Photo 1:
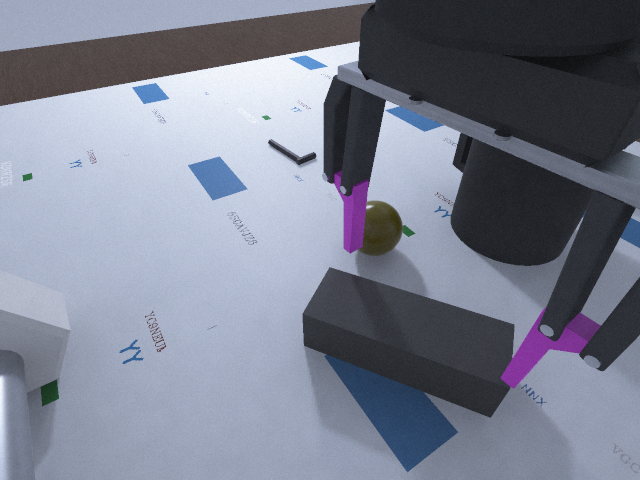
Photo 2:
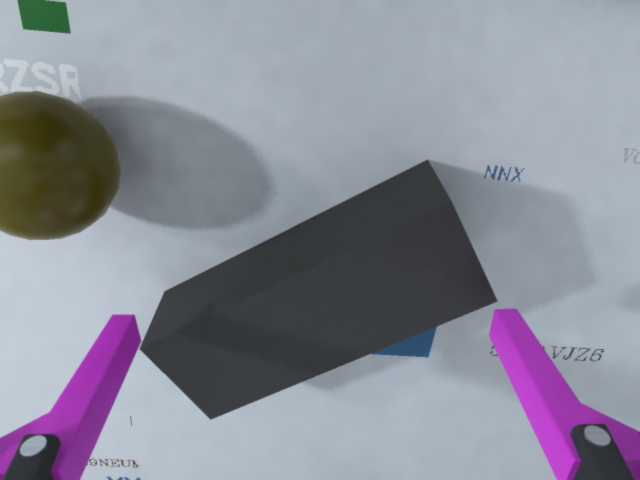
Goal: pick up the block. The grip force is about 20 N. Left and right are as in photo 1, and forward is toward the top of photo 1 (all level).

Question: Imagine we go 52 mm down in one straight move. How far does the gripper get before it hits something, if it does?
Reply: About 9 mm
